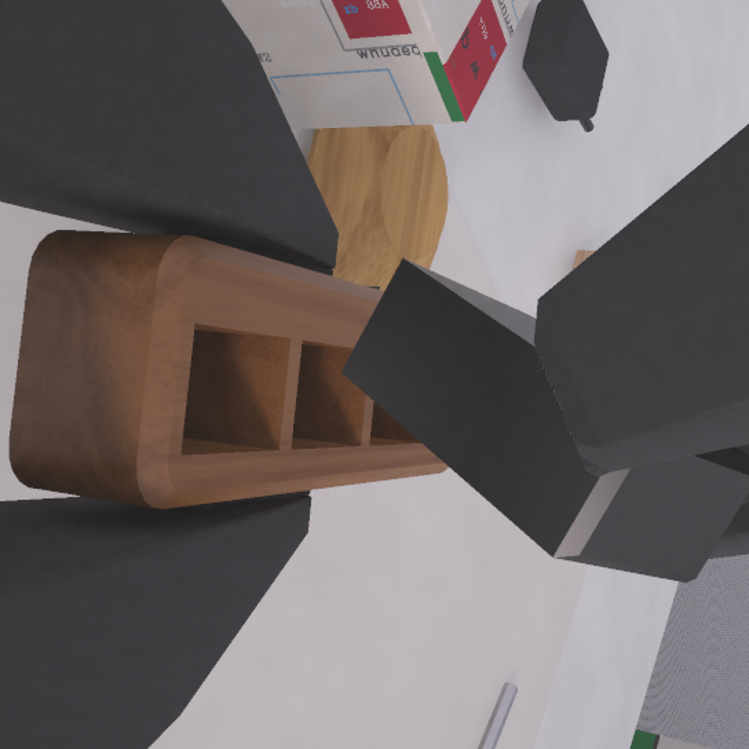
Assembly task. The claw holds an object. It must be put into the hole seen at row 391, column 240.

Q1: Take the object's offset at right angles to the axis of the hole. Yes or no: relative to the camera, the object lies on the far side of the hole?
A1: No

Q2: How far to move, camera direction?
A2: 10.3 mm away from the camera.

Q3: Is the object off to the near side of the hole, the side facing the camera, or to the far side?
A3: near

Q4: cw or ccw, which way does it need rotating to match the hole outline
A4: ccw

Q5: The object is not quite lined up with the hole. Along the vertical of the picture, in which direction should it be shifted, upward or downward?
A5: Downward

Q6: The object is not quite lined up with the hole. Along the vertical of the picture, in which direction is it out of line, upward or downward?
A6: Upward

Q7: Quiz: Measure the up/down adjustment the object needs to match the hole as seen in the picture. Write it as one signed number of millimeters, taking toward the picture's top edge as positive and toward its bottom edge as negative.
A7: -6.5 mm

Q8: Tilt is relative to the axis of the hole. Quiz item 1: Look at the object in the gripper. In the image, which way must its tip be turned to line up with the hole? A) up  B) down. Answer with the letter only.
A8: B

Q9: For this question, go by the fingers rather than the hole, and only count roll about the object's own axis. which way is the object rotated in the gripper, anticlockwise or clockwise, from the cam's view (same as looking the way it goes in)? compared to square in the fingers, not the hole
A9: anticlockwise

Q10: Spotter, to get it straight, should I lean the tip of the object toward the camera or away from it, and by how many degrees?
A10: Toward the camera, 27°
